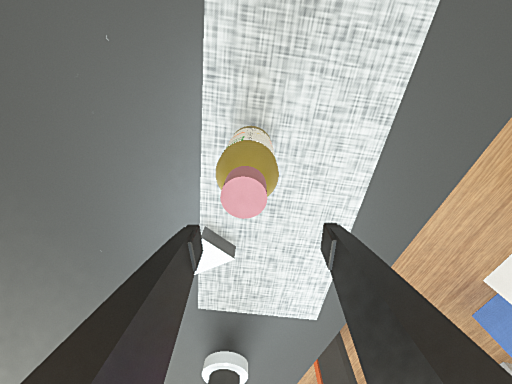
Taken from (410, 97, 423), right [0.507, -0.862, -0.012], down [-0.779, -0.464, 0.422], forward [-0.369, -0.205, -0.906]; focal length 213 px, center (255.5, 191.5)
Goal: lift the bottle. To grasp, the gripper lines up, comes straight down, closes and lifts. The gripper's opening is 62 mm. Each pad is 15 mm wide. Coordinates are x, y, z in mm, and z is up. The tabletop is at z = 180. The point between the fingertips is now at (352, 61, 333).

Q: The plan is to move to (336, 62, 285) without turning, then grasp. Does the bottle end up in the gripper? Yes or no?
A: No
